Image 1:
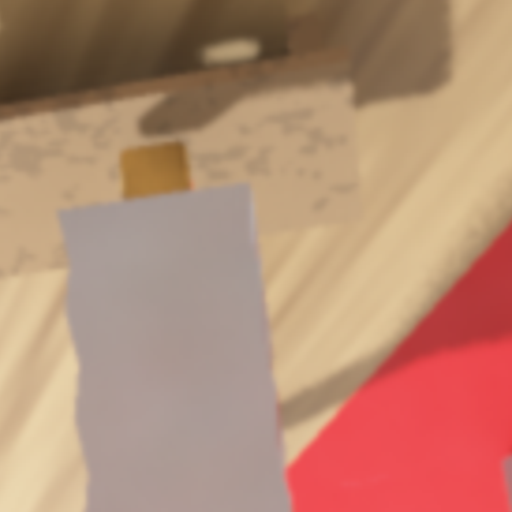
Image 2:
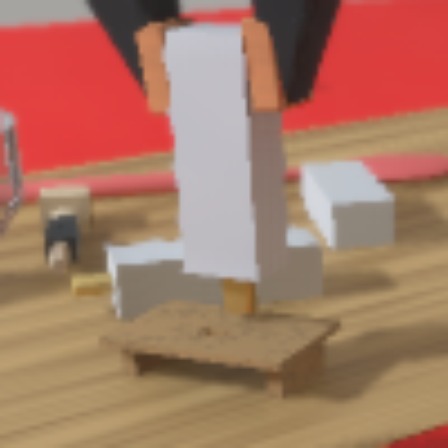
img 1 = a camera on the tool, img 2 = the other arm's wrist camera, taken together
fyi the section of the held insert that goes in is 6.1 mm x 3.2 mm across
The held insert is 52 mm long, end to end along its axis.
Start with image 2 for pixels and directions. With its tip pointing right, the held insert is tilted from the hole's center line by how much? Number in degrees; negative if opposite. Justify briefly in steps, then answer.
Tip at (240, 310)
50 mm back along its center line: (221, 42)
If it were straight, that would be at (221, 42)
The difference has a component of 0.0 px left
At about 5.73 px/mm, that's 0.0 / 5.73 = 0.0 mm
Its rear end leans asin(0.0 / 50) = 0° that way
Answer: 0

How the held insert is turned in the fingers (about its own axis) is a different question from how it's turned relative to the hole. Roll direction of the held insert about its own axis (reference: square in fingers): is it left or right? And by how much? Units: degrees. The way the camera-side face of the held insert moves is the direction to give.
Right, 6°

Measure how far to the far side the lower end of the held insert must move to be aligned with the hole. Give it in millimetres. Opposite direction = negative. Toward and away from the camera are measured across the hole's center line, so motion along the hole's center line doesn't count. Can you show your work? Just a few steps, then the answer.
Image 2: tip at (240, 310), hole at (214, 332)
Image 1: tip at (153, 155), hole at (156, 192)
Let g be the gap along the axis, d the offset away from image 2's camera, and s the offset to the right in image 2
s ≈ 5.1 mm
In image 2 it looks 3.7 mm out along the axis: 0.94 g + 0.33 d = 3.7
In image 1 it looks -3.2 mm out along the axis: 0.82 g - 0.45 d - 0.35 s = -3.2
Solving: g = 1.7 mm, d = 6.3 mm
Answer: -6.3

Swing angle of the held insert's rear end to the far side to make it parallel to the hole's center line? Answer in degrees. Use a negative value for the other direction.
0

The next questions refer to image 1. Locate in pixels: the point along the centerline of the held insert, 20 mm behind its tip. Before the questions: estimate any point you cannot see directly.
(175, 352)

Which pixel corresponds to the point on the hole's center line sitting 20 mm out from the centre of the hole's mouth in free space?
(176, 380)

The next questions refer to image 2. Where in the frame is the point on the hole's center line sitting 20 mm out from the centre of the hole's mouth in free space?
(206, 227)

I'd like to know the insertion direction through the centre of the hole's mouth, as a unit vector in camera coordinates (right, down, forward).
[0.01, 0.94, 0.35]

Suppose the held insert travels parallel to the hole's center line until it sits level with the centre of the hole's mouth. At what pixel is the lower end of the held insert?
(241, 319)

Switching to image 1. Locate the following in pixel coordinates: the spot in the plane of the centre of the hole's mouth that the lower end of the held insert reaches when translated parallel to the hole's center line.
(151, 138)

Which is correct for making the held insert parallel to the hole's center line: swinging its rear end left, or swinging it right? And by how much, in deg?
0°
